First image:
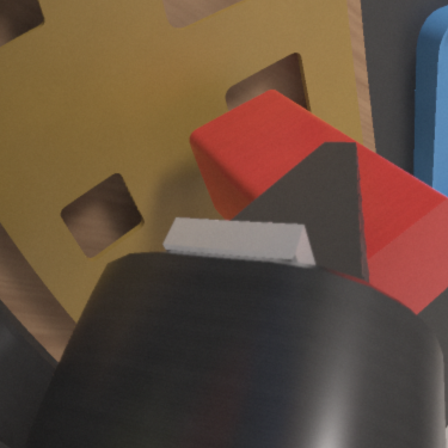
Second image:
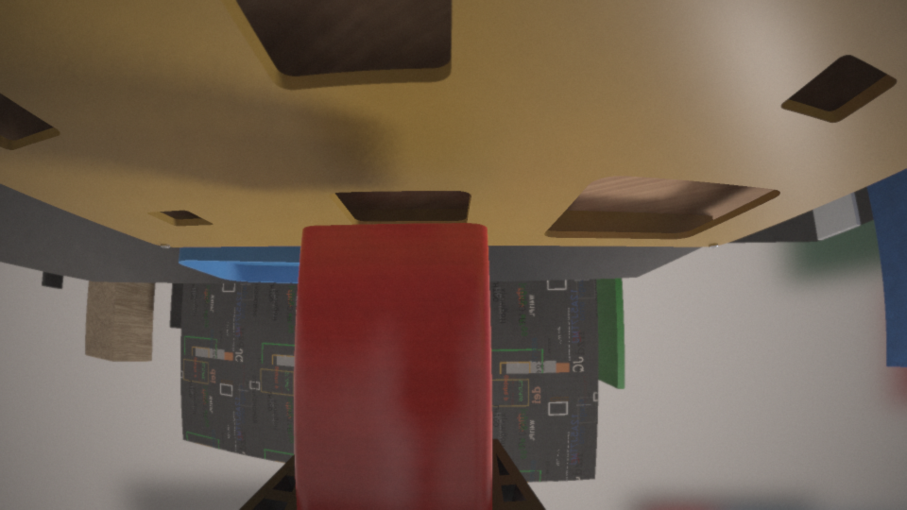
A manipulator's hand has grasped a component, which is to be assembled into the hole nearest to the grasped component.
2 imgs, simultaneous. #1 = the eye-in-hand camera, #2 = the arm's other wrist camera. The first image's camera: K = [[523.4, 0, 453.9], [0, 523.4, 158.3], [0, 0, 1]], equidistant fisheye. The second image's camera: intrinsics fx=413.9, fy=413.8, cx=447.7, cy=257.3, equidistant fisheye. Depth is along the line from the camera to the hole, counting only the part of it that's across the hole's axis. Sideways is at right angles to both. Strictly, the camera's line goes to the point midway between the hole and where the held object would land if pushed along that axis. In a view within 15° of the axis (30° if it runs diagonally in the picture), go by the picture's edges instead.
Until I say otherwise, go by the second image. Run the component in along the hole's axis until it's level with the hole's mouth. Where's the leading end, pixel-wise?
(402, 183)
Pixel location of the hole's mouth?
(405, 212)
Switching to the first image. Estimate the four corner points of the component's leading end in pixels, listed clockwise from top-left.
(186, 134), (276, 86), (295, 166), (217, 215)
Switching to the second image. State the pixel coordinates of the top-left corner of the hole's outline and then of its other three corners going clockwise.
(326, 192), (472, 190), (466, 228), (356, 228)
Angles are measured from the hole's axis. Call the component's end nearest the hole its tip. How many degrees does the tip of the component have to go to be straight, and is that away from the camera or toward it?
4°, toward the camera
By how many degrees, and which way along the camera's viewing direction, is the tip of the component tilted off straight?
4° away from the camera
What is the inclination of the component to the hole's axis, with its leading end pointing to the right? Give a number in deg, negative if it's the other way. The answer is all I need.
0
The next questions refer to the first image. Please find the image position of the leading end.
(245, 151)
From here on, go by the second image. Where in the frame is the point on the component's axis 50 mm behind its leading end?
(401, 500)
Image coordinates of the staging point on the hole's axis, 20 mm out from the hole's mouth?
(403, 289)
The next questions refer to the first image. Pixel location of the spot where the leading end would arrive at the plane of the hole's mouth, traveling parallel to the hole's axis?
(221, 135)
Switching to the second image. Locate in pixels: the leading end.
(401, 250)
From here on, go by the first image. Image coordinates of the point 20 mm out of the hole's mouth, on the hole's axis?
(307, 129)
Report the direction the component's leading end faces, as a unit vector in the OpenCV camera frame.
[-0.75, -0.42, 0.51]
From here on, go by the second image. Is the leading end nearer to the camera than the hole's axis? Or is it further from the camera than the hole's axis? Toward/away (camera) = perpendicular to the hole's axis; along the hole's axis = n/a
nearer
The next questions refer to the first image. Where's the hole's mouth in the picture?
(272, 109)
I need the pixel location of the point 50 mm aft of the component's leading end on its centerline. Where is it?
(343, 232)
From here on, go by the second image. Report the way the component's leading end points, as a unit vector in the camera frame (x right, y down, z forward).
[-0.01, -0.97, 0.26]
